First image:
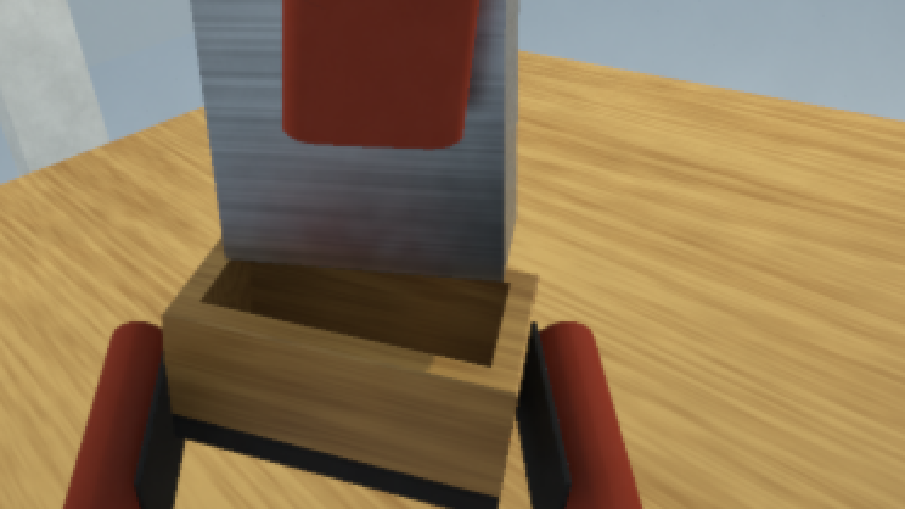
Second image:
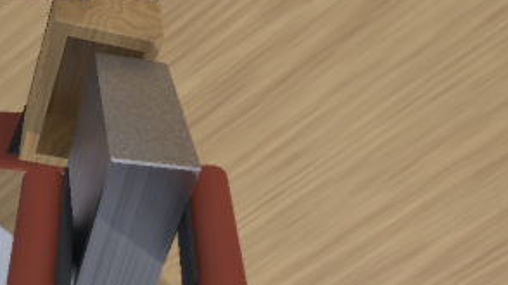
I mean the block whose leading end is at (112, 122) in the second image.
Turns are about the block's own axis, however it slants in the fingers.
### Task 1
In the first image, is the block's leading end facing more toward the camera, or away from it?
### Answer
Away
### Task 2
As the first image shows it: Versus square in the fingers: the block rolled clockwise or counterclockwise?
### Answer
Clockwise
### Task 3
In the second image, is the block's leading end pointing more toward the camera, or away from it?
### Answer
Away
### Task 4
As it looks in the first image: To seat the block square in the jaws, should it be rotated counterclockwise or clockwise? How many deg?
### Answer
Counterclockwise, 14 deg
